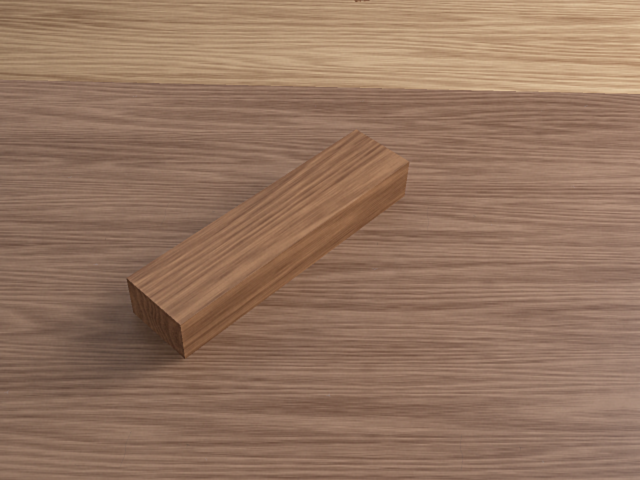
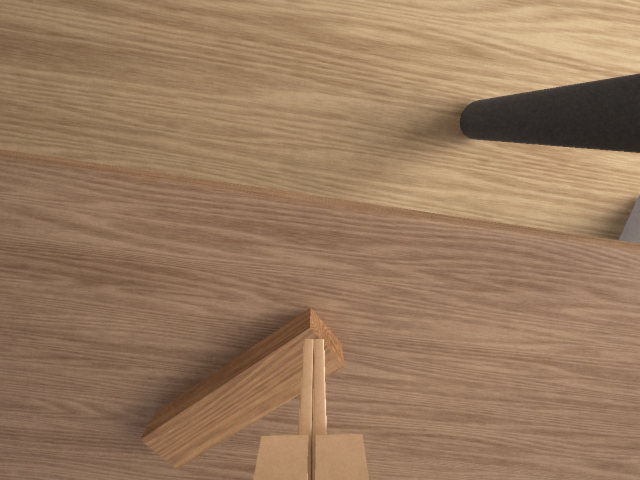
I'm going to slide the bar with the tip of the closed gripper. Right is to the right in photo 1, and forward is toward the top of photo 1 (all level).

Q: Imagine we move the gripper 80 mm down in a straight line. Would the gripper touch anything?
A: No
